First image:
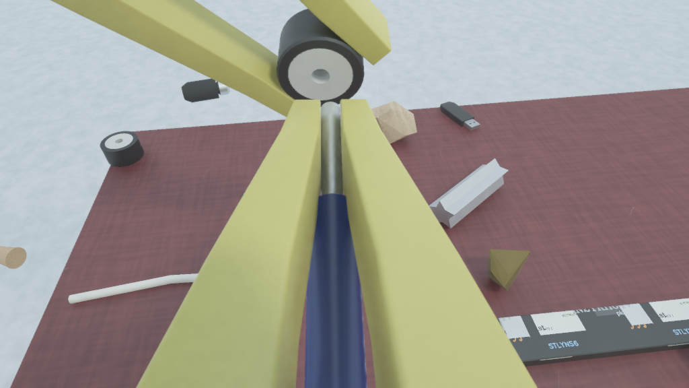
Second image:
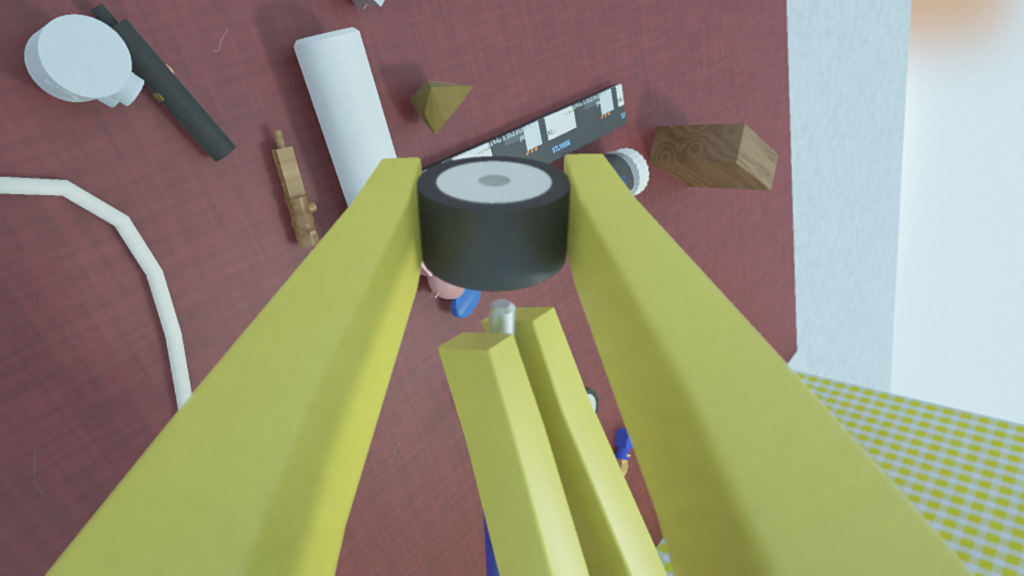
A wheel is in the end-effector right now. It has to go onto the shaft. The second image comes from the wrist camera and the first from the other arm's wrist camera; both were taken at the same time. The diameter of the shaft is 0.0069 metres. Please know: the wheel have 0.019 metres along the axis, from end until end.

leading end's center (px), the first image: [320, 76]
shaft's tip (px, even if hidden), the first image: [330, 106]
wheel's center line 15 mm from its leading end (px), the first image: [321, 51]
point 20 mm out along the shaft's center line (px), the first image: [329, 71]
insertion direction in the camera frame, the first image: [0.03, 0.82, -0.57]
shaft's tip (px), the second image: [501, 303]
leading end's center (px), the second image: [494, 256]
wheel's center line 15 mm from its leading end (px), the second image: [494, 197]
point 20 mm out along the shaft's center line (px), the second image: [500, 232]
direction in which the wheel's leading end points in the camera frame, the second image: [-0.01, 0.86, 0.51]
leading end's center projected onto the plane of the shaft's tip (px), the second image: [495, 311]
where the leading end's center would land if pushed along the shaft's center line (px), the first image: [320, 104]

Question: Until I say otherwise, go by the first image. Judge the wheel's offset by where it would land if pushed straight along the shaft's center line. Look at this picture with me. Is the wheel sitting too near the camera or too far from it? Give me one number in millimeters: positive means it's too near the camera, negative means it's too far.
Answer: +1.3 mm

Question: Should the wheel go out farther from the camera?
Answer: Yes

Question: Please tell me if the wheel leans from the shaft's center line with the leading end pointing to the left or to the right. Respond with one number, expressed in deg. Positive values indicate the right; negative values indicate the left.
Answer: -1

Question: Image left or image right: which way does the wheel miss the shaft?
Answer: Image left

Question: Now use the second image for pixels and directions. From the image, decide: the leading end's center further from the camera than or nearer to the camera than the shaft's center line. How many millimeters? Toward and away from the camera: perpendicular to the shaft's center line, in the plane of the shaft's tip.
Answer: nearer, 3.5 mm

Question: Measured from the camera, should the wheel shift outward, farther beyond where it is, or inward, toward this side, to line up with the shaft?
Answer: Outward
